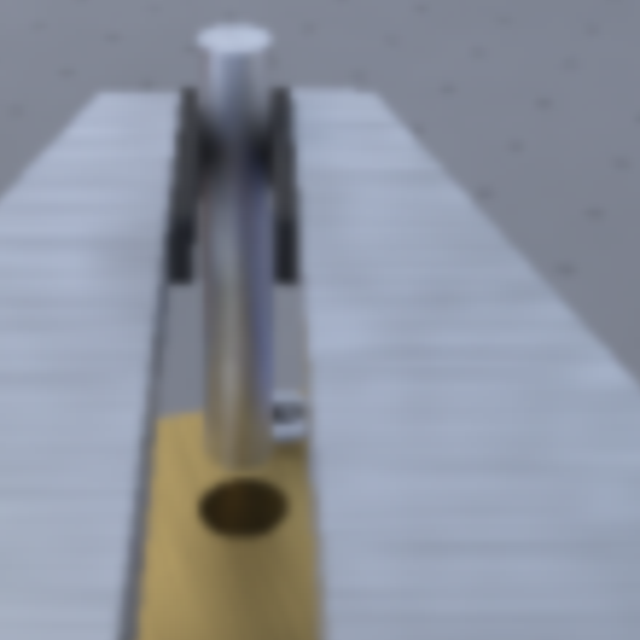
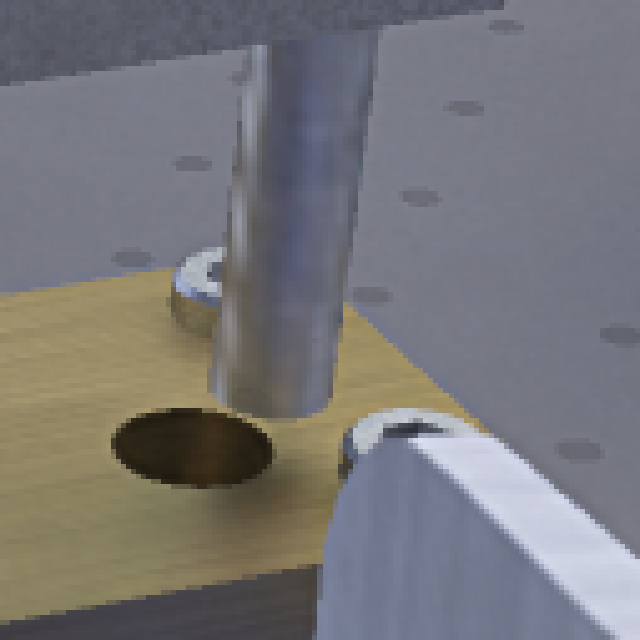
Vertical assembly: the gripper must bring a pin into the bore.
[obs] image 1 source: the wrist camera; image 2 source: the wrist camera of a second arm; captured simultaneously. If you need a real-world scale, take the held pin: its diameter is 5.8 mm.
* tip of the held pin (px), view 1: (238, 450)
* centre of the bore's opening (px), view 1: (243, 507)
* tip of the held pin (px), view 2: (269, 389)
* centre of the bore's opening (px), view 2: (192, 447)
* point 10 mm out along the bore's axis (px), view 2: (204, 262)
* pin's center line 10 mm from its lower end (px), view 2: (292, 205)
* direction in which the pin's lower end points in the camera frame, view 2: [0.02, 0.87, 0.50]
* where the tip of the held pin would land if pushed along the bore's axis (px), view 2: (266, 442)
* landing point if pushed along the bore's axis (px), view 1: (240, 479)
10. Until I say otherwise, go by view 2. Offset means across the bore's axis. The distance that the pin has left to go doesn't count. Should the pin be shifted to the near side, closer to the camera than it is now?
Yes
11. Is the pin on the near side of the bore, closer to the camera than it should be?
No
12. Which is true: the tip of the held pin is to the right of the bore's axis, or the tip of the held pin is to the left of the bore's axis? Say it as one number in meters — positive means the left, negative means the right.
-0.003
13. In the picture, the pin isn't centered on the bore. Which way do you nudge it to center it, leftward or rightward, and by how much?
Leftward, 3 mm
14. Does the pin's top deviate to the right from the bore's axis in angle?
yes
